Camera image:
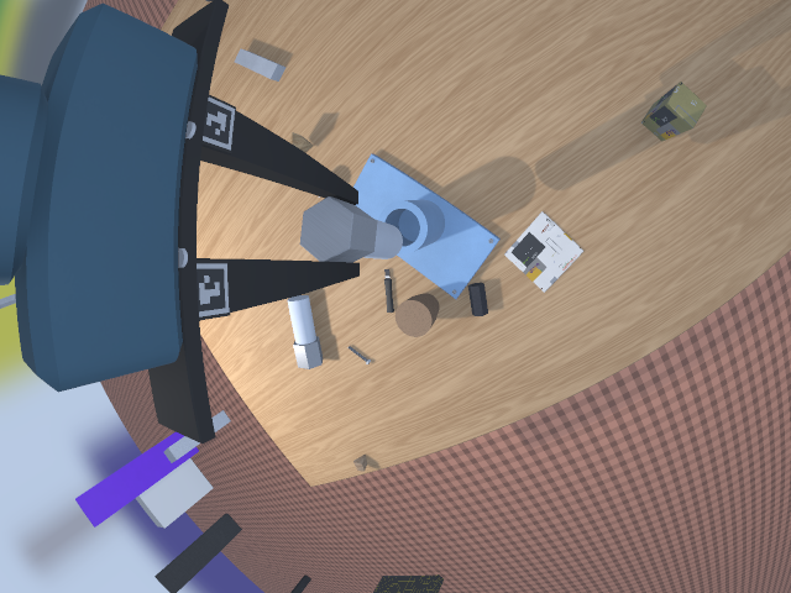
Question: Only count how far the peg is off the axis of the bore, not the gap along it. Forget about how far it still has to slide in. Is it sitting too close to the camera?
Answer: No
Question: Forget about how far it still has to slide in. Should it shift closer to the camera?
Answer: Yes
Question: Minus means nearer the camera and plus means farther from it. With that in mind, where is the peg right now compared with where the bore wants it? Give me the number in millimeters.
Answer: +4.1 mm
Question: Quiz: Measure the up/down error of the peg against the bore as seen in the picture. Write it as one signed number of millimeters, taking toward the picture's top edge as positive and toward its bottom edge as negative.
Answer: -6.9 mm
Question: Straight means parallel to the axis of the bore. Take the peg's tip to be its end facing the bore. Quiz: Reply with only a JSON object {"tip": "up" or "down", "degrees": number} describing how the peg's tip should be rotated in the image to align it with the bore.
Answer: {"tip": "up", "degrees": 11}
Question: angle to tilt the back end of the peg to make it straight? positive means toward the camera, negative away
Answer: -7°
